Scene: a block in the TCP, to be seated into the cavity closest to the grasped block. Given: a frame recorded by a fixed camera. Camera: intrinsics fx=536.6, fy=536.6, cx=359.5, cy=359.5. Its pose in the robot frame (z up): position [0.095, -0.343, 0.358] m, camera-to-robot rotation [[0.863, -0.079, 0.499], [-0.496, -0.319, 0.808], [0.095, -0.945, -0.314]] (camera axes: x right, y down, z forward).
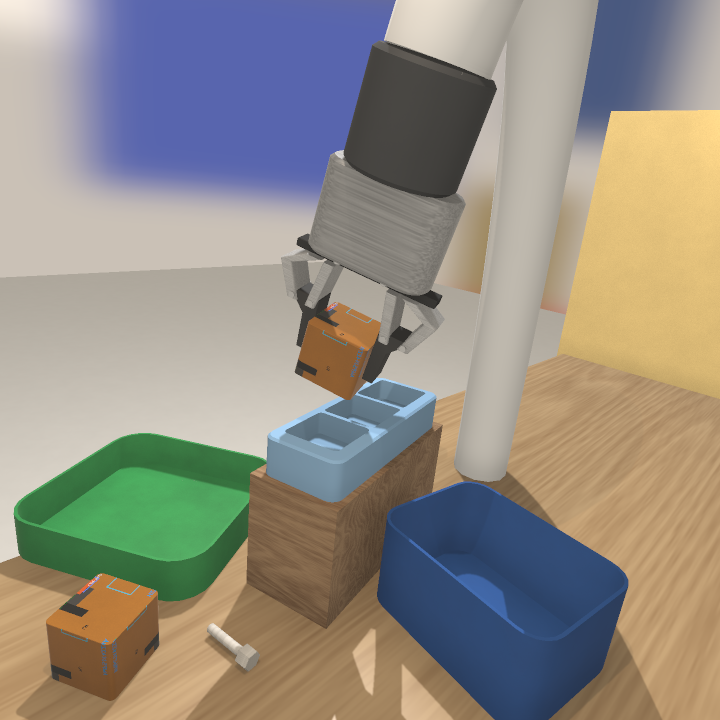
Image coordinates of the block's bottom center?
(334, 373)

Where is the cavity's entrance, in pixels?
(327, 430)

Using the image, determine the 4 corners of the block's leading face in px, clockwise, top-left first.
(292, 372), (321, 347), (373, 373), (348, 401)

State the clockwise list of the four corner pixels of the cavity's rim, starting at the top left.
(282, 431), (320, 411), (371, 429), (336, 452)

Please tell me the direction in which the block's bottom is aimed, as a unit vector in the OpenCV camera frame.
[-0.29, 0.80, 0.53]

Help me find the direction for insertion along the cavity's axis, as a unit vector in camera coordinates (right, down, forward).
[-0.10, 0.94, 0.31]

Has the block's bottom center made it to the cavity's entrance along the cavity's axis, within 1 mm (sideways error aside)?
no

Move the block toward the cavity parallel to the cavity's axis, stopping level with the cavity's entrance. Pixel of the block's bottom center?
(330, 421)

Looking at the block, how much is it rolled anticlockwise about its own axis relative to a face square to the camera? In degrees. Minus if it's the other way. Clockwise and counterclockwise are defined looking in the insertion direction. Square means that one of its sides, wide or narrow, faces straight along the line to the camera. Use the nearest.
-16

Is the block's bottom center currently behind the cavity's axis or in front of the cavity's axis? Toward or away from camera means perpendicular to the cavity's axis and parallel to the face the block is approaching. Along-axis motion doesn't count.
behind

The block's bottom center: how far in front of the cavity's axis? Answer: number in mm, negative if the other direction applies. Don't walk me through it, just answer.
-16.1

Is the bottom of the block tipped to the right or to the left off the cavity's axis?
left

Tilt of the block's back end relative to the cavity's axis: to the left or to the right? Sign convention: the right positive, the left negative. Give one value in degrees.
+11

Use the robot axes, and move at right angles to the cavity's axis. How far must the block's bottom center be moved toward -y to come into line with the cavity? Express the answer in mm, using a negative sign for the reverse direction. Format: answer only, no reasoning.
+13.5

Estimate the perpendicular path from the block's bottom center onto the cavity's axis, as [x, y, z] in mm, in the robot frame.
[-8.9, -13.5, 0.0]

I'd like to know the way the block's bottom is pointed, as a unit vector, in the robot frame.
[-0.05, 0.31, -0.95]

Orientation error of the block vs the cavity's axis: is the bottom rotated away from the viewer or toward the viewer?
away

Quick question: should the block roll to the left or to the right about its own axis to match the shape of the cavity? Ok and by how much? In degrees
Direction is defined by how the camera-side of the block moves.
left, 10°

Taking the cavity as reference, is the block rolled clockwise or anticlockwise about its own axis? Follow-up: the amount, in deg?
anticlockwise, 10°

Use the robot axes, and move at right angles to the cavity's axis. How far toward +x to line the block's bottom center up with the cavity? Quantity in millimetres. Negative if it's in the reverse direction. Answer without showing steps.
-8.9
